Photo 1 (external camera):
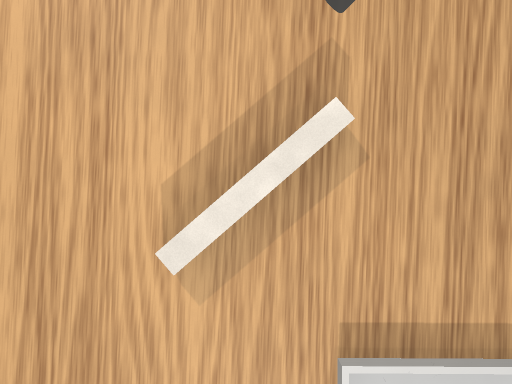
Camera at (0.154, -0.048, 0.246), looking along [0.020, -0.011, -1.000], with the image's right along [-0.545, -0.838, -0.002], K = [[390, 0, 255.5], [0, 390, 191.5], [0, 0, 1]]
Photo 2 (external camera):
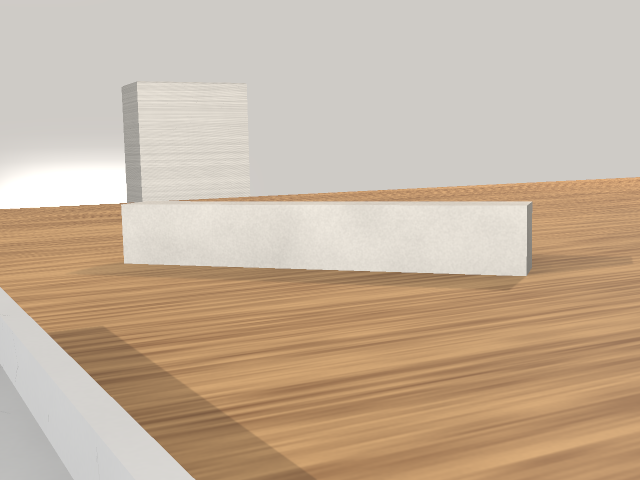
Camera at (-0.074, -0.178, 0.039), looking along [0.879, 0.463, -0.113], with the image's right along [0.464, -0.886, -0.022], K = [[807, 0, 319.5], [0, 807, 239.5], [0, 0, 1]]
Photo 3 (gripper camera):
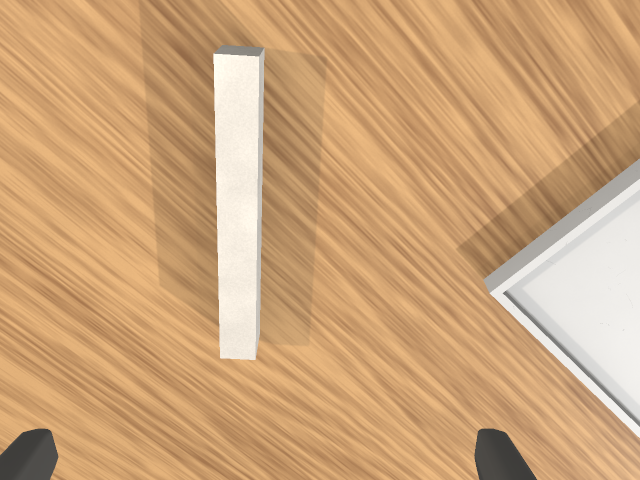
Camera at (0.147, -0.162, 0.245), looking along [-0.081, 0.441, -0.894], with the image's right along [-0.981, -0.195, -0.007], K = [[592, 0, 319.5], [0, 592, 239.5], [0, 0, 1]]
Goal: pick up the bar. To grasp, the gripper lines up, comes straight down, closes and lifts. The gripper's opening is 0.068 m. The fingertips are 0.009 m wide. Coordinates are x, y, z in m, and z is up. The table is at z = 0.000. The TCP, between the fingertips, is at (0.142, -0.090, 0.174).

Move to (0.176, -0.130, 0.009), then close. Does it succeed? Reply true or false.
false

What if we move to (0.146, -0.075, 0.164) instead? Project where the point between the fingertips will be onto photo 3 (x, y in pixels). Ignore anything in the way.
(234, 455)
